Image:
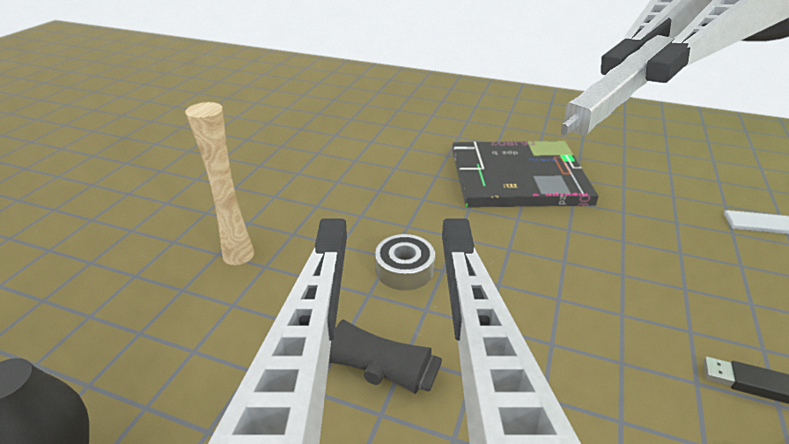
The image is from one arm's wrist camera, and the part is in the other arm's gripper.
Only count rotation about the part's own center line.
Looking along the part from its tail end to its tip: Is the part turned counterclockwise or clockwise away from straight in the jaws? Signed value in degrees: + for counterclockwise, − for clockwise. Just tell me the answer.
+8
